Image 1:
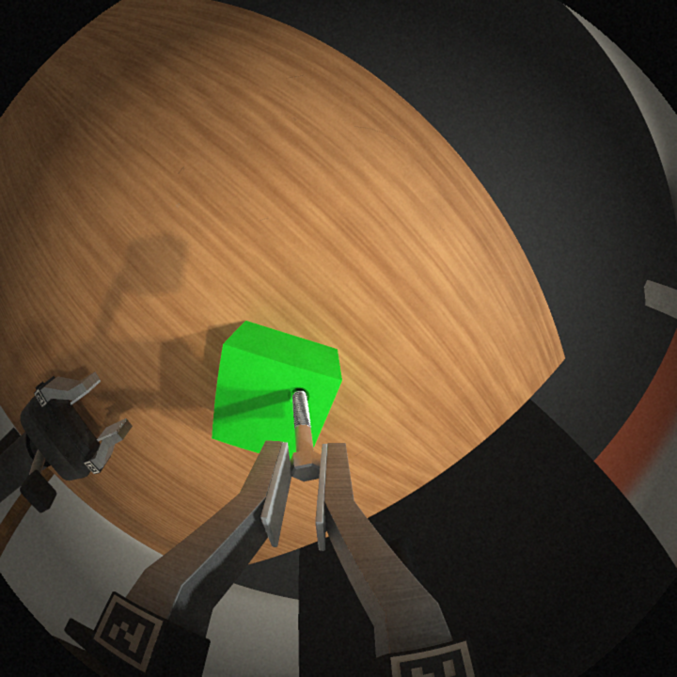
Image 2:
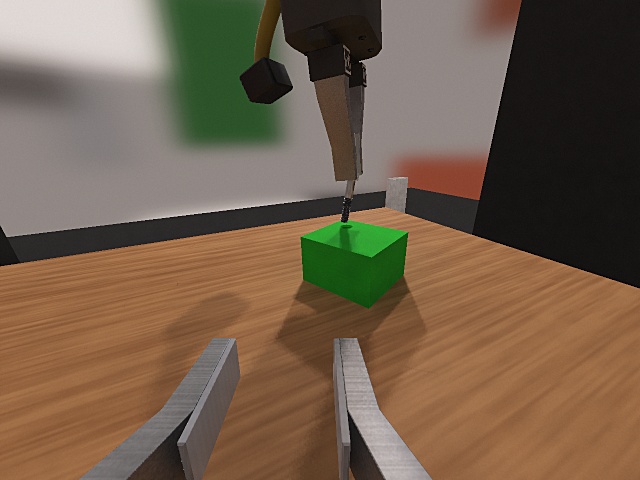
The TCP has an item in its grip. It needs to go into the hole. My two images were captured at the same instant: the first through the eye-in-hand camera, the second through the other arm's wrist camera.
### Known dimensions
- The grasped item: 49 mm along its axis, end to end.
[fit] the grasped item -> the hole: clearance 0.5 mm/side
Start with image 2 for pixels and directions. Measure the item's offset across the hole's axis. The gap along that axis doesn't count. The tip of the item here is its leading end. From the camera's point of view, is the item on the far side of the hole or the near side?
The far side
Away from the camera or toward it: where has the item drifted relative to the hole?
Away from it
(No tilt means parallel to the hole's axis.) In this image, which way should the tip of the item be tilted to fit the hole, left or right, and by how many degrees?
Right, 10 degrees
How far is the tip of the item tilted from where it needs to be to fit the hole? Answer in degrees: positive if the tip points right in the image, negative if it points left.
-10°
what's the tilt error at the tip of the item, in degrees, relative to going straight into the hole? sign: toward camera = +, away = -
+4°
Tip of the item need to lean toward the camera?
No
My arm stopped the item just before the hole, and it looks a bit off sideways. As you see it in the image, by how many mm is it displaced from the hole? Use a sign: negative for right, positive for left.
+2.5 mm
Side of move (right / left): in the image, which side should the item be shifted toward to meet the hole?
Right
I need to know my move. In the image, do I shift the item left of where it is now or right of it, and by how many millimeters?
Right of it, 2.5 mm
